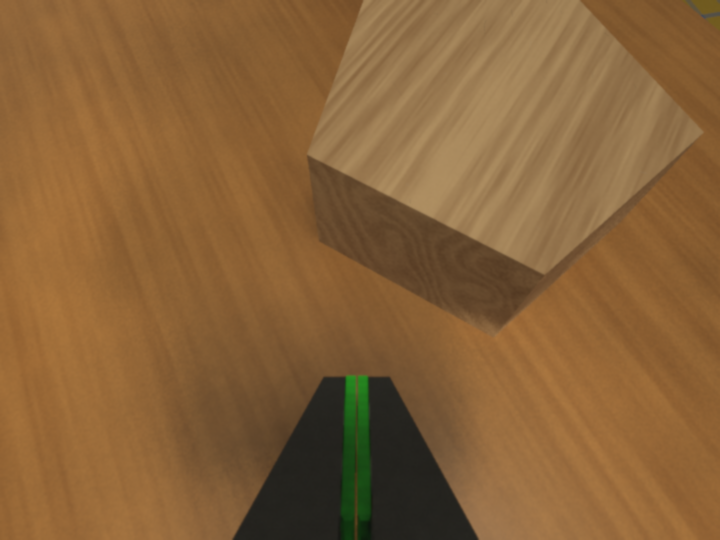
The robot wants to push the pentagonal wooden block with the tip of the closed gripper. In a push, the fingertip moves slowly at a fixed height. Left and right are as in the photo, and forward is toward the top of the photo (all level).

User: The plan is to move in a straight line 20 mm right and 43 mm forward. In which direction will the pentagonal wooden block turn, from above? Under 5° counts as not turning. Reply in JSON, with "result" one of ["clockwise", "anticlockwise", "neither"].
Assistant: {"result": "neither"}

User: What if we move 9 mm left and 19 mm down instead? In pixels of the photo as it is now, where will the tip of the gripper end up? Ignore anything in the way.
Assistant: [312, 424]

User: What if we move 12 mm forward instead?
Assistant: [356, 339]

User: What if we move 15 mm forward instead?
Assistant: [356, 327]

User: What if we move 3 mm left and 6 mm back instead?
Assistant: [341, 441]

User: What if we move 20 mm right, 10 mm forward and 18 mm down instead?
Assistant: [450, 374]
